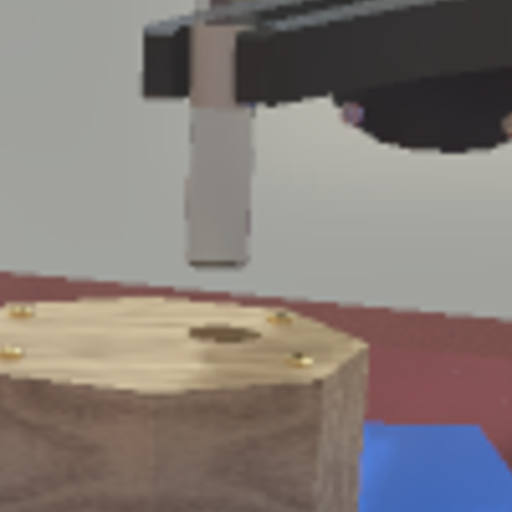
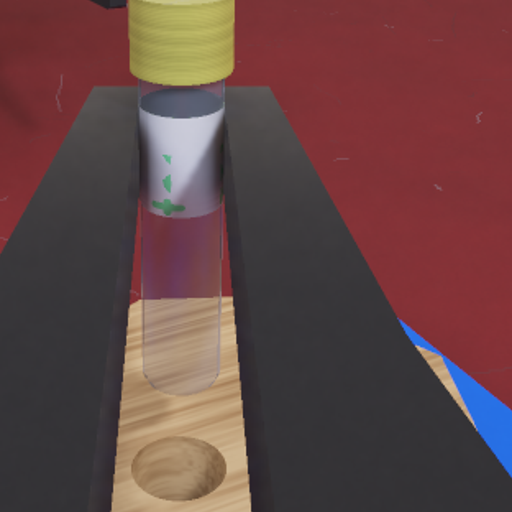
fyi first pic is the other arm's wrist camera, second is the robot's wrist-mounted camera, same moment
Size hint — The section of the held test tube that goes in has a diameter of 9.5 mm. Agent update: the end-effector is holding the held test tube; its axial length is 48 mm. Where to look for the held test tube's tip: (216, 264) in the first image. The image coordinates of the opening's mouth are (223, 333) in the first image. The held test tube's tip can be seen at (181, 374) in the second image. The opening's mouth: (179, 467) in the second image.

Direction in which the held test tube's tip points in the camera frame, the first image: [-0.02, 0.96, 0.28]
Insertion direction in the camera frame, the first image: [-0.02, 0.96, 0.28]
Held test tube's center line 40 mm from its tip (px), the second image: (181, 64)
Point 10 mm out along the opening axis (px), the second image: (179, 398)
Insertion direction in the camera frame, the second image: [0.00, 0.94, 0.33]
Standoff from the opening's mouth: 1.1 cm
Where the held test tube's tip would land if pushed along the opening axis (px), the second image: (181, 450)
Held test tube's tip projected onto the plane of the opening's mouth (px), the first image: (213, 337)
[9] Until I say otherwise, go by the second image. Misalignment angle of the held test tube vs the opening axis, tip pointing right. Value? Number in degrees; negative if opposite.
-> 0
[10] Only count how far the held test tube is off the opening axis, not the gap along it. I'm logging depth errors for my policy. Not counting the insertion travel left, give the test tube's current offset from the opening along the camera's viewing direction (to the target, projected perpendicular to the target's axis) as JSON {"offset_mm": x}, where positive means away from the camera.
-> {"offset_mm": 3}
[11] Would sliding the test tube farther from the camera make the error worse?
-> Yes
